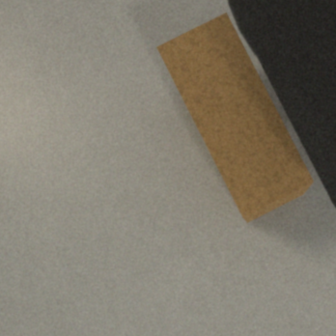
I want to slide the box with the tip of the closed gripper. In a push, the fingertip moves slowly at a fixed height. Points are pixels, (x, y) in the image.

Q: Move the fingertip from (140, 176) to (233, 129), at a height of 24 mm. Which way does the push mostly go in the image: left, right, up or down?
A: right

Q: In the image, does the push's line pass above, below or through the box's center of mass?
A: Through it

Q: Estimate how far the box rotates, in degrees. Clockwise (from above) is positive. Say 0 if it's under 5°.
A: 0
